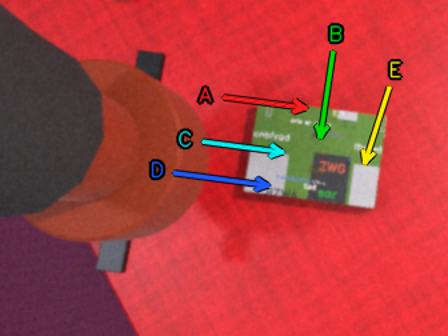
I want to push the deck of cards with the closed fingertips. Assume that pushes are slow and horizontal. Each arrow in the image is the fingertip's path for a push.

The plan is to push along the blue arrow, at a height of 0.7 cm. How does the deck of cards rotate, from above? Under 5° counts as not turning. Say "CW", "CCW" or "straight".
CCW
